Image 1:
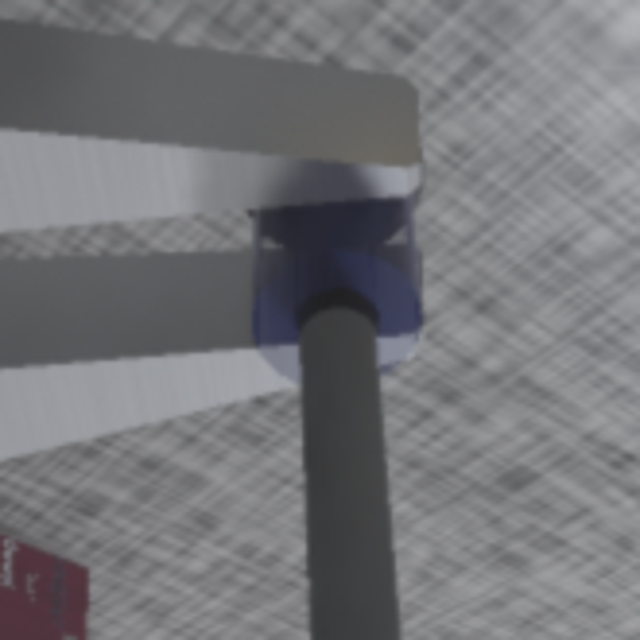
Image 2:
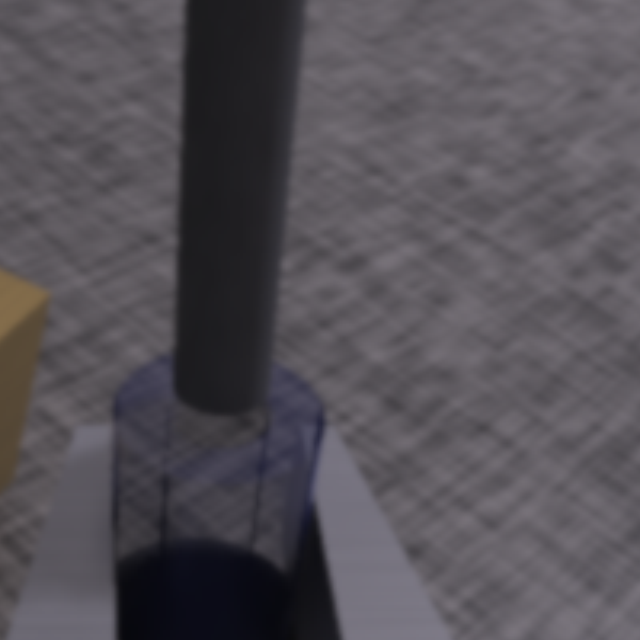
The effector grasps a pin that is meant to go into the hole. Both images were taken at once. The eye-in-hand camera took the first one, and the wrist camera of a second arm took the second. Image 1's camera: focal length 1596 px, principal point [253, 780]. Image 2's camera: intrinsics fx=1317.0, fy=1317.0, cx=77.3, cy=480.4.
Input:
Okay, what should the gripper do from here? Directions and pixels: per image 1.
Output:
It's lined up and straight, so push it straight in.
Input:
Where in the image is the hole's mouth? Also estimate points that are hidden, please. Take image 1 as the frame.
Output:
[336, 323]
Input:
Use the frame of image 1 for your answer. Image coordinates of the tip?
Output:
[337, 341]
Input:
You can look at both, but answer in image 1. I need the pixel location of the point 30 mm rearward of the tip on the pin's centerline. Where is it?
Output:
[351, 567]
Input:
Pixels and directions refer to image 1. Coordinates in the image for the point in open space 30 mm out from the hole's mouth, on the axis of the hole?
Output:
[344, 551]
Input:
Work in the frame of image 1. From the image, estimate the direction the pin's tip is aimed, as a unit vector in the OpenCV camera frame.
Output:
[-0.01, -0.79, 0.61]
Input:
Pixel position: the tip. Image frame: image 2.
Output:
[221, 385]
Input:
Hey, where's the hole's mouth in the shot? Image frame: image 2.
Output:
[218, 412]
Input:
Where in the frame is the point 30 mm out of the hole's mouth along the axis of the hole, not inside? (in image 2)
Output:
[254, 35]
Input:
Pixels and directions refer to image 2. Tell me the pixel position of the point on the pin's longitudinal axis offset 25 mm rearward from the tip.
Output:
[241, 69]
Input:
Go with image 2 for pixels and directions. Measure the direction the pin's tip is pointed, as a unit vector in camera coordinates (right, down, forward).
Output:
[0.02, 0.75, 0.67]
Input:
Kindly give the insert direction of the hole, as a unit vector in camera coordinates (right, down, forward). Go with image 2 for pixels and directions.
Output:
[0.00, 0.73, 0.68]
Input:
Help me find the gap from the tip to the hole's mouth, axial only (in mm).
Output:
2.6 mm
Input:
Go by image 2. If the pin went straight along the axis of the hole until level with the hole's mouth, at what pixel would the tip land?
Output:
[218, 412]
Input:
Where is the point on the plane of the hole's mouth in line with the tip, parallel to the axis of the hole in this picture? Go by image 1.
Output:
[337, 323]
